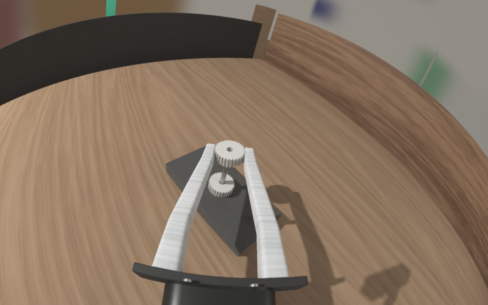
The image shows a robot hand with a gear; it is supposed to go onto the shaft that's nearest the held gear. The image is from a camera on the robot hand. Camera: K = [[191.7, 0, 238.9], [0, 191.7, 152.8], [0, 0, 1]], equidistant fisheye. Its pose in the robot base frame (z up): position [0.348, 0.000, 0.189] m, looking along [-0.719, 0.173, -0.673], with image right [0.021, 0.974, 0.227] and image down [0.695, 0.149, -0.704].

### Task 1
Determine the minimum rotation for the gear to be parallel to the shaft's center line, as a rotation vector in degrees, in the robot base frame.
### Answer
[-6, 4, 0]

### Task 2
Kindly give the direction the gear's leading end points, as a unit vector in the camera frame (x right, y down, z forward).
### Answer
[-0.12, 0.76, 0.64]

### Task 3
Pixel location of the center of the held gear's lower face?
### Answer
[229, 157]

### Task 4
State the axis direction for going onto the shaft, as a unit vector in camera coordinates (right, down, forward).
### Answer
[-0.23, 0.70, 0.67]

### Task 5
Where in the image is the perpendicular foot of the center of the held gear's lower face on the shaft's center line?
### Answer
[228, 157]

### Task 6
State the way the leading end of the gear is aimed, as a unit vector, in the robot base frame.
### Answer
[0.06, 0.10, -0.99]

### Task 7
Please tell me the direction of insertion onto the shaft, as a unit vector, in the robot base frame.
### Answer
[0.00, 0.00, -1.00]

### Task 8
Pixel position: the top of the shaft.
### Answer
[226, 167]
